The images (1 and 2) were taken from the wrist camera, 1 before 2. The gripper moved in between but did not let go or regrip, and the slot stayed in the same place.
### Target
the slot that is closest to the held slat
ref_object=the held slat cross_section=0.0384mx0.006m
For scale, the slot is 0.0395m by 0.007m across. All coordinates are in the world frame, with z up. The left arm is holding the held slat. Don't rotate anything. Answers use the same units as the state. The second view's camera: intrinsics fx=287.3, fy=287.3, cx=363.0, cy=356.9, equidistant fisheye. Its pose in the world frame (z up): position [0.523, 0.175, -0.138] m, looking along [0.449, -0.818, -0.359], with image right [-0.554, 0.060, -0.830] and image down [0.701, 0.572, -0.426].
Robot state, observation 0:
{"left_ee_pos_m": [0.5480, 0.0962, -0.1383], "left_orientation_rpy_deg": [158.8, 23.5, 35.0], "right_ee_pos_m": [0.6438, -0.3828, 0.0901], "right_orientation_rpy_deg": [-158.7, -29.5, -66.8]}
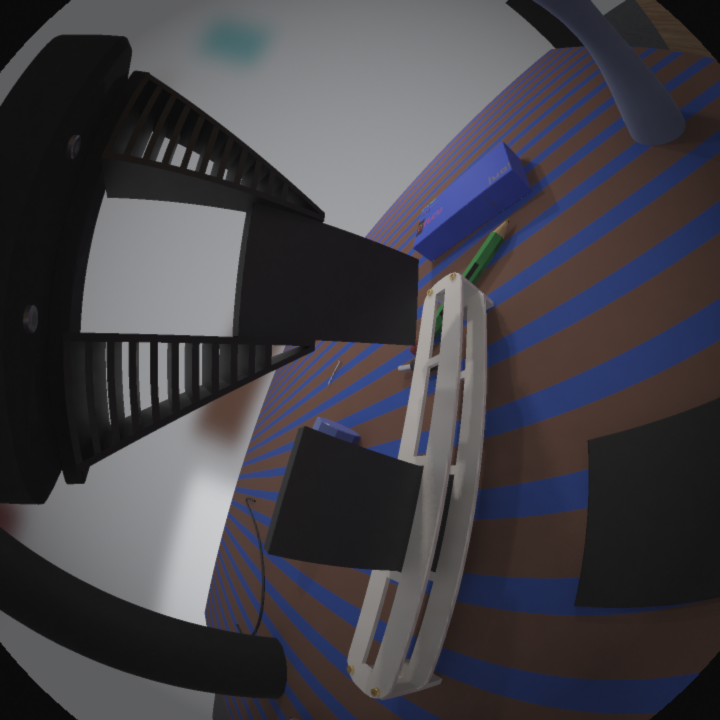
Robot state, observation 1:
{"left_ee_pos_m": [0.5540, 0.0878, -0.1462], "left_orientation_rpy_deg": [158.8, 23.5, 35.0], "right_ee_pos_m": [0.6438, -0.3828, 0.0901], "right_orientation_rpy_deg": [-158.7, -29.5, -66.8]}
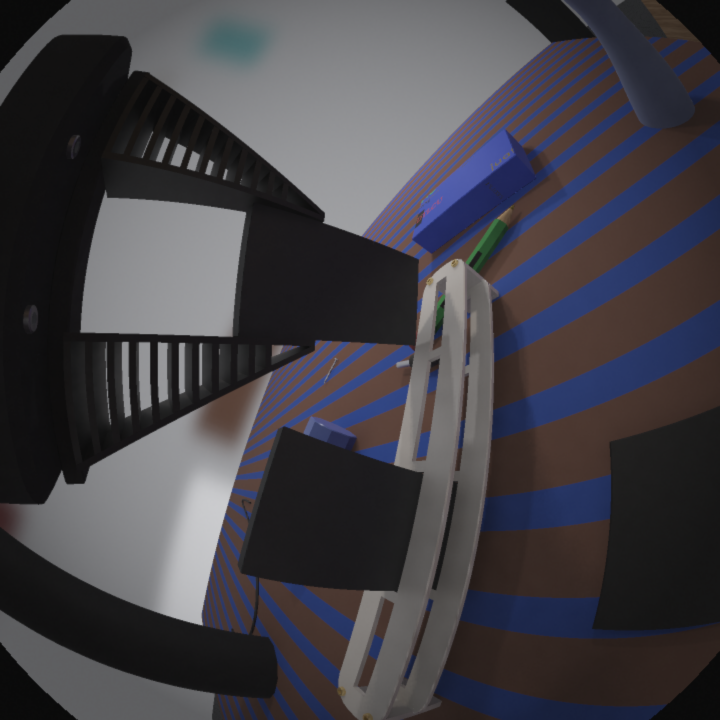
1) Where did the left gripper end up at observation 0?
[0.5480, 0.0962, -0.1383]
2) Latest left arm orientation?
[158.8, 23.5, 35.0]
